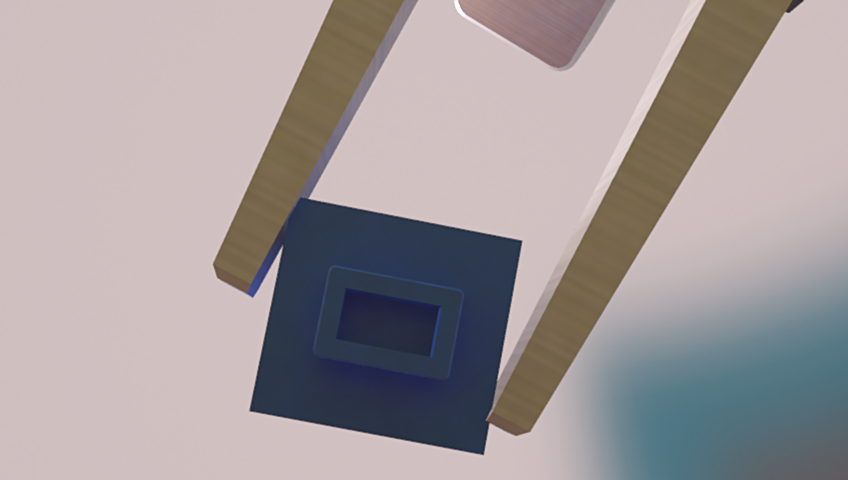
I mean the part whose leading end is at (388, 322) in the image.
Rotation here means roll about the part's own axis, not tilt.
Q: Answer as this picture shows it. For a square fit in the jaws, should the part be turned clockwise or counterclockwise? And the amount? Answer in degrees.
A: Clockwise, 17°
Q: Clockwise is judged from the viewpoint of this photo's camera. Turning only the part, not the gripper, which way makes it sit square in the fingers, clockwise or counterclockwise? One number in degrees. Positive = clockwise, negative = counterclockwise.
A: 17
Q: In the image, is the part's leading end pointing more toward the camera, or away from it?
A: Toward
